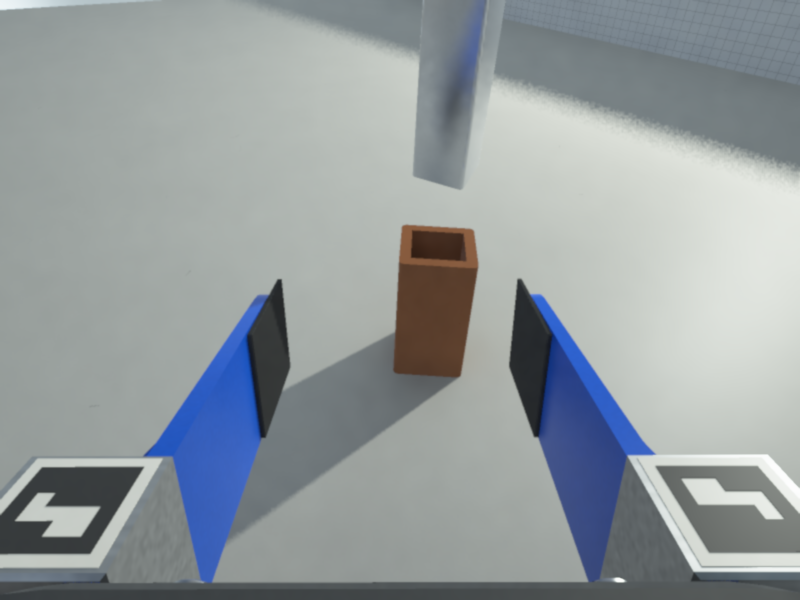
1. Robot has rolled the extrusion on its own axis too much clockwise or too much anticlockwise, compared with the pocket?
clockwise
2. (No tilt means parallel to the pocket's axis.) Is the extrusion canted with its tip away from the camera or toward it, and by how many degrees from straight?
Tip away from the camera, 10°
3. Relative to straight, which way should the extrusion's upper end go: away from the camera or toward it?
Its upper end should go away from the camera.
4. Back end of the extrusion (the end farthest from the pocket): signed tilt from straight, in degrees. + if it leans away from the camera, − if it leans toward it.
-10°
